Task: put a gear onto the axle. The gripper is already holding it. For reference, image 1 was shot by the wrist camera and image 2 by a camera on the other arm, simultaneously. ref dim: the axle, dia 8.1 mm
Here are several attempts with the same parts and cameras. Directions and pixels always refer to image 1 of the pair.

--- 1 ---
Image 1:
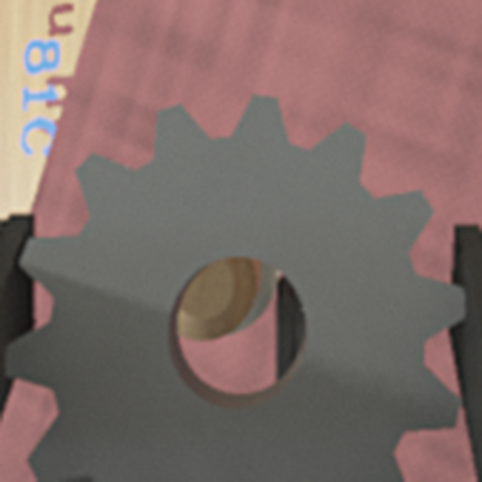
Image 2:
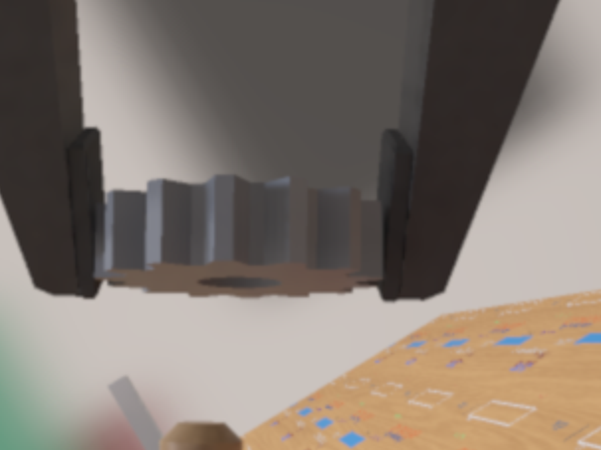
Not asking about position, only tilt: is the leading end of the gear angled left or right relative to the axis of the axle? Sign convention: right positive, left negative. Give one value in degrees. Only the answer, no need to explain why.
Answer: 0
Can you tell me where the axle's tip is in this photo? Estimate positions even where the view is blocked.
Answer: (203, 285)

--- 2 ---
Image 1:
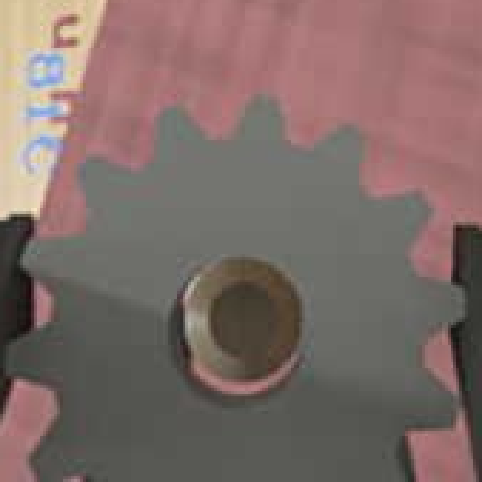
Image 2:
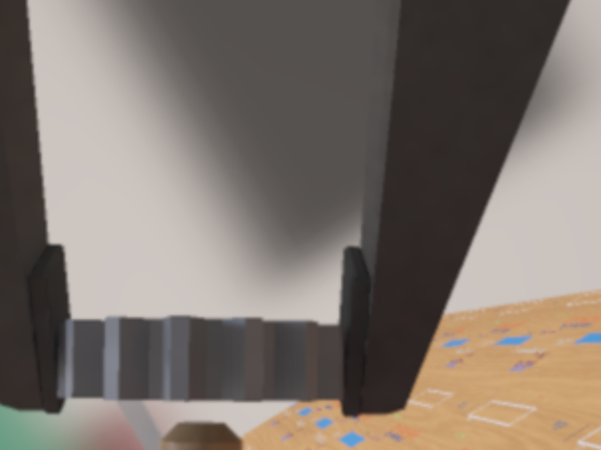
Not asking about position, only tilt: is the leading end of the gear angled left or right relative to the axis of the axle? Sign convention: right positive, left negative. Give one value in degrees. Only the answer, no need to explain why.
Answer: 0
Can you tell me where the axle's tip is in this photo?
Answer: (243, 320)

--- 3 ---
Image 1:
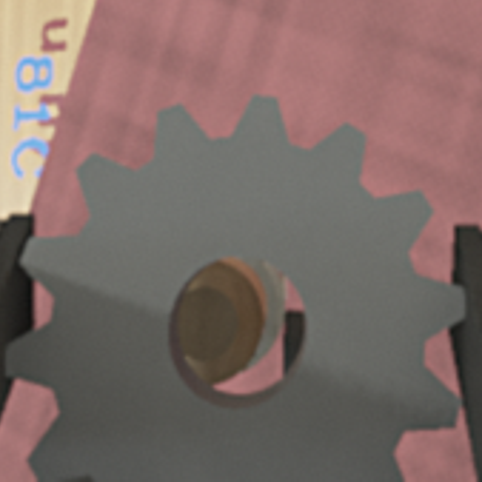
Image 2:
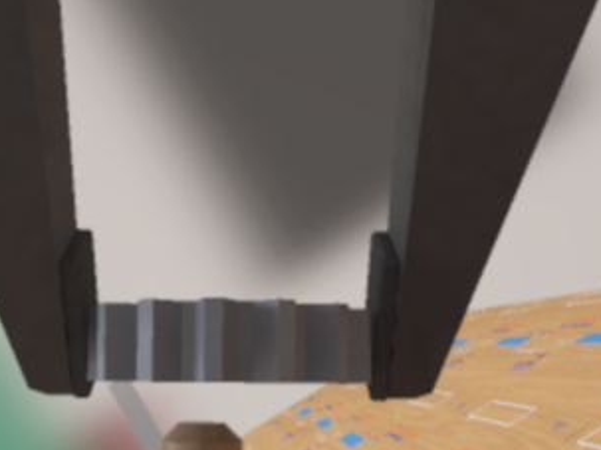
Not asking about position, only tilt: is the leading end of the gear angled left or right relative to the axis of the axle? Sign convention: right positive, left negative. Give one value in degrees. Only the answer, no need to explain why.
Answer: 0
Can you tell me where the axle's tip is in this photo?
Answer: (203, 323)

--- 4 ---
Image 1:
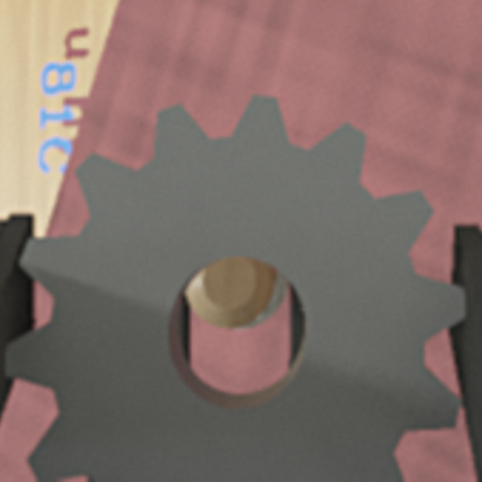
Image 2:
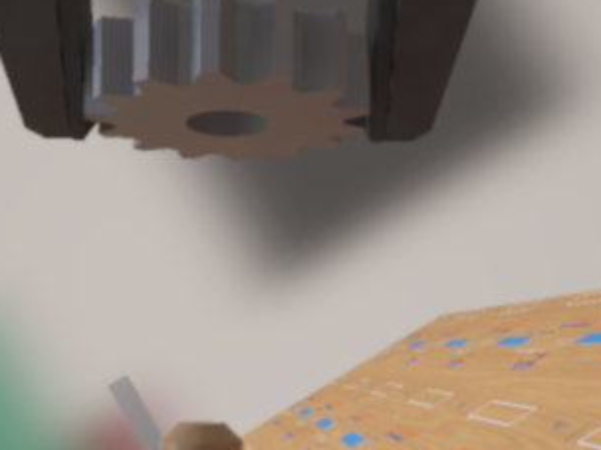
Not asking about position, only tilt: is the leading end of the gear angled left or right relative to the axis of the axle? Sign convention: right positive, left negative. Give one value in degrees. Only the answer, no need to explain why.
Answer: 0
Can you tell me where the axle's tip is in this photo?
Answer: (229, 280)

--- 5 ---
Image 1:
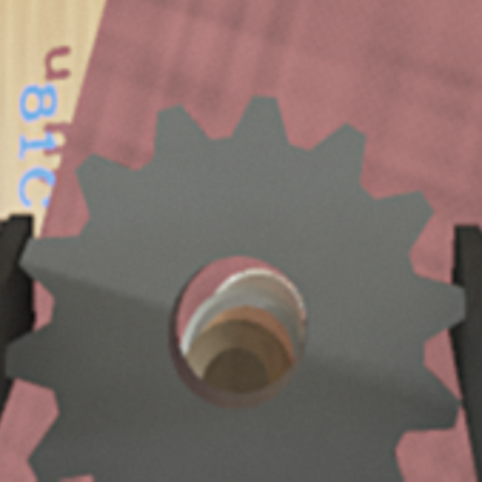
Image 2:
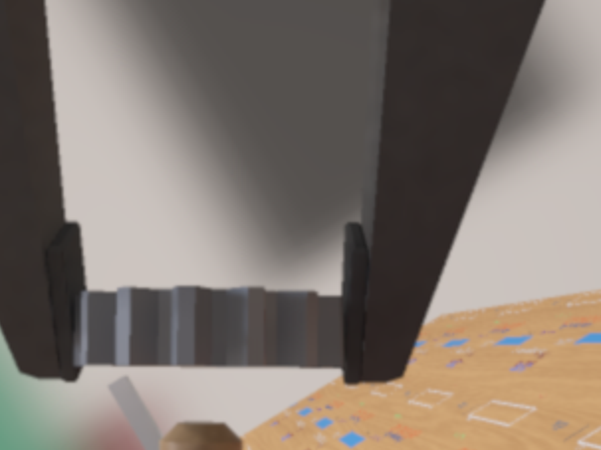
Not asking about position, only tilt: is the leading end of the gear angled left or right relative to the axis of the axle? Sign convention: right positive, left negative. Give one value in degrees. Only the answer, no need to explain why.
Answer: 0
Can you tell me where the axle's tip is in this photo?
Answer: (235, 385)

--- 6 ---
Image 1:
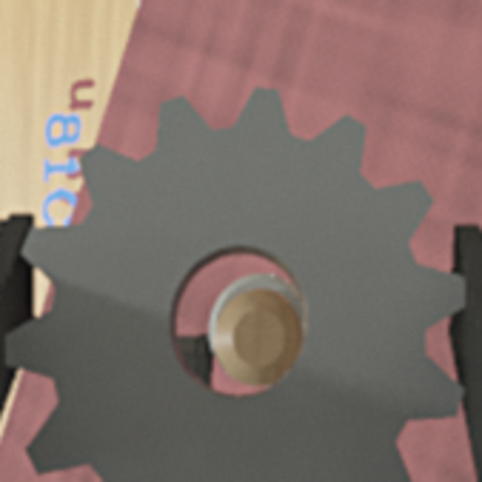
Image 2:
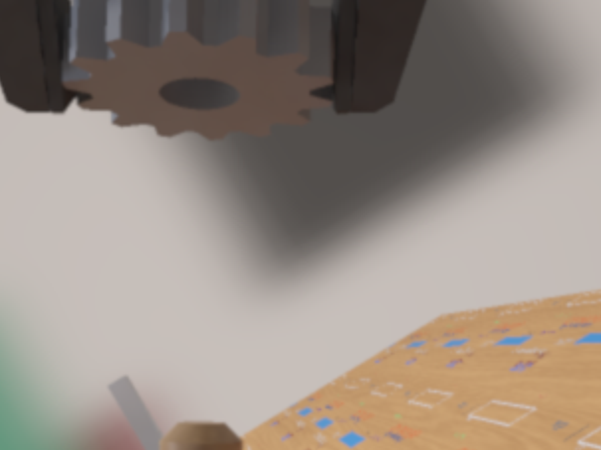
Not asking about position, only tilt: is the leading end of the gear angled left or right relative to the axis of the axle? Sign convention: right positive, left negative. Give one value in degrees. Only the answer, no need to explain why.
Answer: -1
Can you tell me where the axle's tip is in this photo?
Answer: (258, 338)
